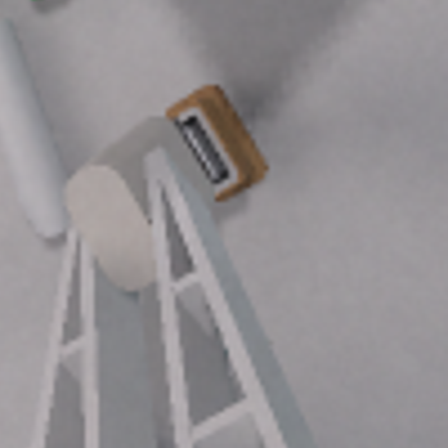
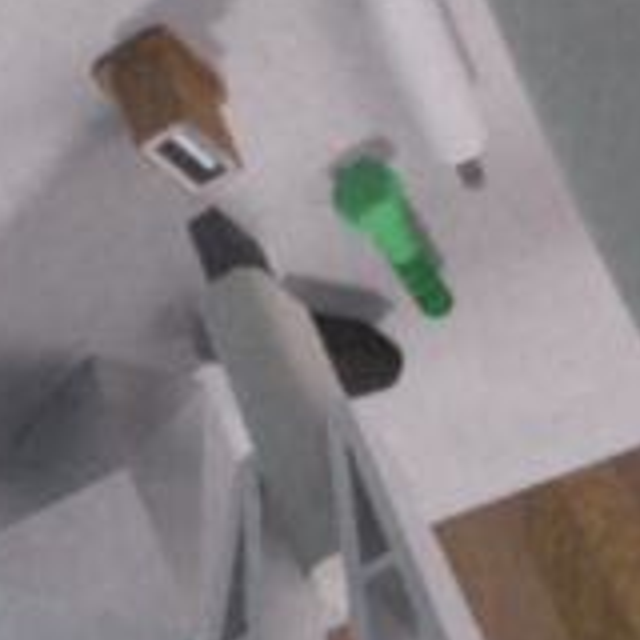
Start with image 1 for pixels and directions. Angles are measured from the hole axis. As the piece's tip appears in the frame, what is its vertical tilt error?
Tip tilted up
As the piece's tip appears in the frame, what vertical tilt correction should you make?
Tip tilted down
